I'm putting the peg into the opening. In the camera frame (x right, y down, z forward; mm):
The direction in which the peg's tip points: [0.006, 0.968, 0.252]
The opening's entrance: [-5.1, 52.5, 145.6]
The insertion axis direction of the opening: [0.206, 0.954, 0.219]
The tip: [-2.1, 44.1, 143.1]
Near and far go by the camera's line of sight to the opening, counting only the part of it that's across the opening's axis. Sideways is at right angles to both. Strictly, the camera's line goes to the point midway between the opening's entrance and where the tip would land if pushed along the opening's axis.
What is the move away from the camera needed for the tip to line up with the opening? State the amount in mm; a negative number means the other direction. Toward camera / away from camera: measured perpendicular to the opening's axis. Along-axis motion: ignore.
+1.3

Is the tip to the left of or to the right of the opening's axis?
Right

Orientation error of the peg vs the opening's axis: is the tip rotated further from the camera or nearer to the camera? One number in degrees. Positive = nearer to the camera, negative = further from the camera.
-3.5

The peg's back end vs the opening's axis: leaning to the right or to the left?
Right
